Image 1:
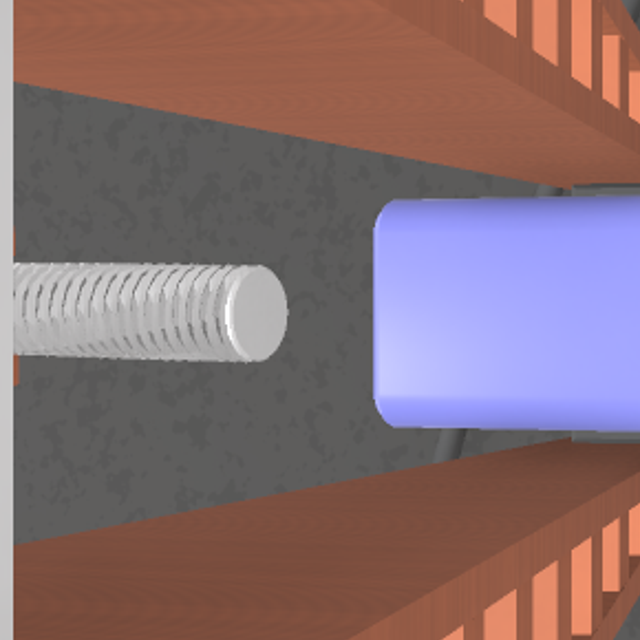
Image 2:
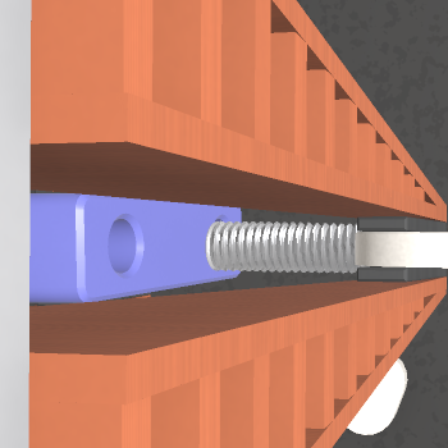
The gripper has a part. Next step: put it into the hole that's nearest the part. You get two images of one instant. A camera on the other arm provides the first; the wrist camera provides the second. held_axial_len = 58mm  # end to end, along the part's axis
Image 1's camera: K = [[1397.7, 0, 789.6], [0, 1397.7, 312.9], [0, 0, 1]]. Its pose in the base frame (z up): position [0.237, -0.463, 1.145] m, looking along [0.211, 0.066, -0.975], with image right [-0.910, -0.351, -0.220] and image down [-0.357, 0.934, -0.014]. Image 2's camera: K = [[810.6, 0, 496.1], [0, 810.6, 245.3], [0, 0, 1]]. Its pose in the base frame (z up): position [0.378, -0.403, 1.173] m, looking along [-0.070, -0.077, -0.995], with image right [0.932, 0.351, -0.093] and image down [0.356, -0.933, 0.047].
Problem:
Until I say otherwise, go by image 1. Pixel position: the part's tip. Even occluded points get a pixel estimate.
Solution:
(260, 313)

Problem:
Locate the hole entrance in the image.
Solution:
(445, 313)

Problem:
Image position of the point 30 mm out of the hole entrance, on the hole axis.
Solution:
(177, 313)

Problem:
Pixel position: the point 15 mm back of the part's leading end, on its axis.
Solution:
(133, 311)

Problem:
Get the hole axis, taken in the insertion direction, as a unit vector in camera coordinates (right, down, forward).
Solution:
[0.98, 0.00, -0.21]

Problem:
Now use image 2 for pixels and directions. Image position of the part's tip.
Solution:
(215, 245)

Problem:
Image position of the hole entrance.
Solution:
(126, 245)

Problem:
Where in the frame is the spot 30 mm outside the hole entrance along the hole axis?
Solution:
(270, 245)

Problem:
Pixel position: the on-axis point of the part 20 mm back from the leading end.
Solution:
(314, 247)

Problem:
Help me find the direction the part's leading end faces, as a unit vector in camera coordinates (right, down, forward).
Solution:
[-1.00, -0.02, 0.07]

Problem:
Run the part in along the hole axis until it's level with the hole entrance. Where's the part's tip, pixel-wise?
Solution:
(122, 246)

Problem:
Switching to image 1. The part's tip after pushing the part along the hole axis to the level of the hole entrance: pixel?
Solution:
(437, 313)

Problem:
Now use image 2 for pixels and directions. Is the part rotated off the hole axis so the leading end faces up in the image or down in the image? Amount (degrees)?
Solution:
1 degree up

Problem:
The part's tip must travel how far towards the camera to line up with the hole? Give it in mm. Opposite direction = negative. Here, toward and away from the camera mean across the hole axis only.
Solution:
-1.6

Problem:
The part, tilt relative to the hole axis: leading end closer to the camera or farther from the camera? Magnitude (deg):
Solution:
2 degrees closer

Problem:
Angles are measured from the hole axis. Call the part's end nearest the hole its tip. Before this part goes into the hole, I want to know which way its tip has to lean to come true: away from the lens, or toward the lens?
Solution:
Away from the lens

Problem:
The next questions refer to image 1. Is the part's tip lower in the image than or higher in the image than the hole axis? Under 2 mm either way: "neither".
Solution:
neither
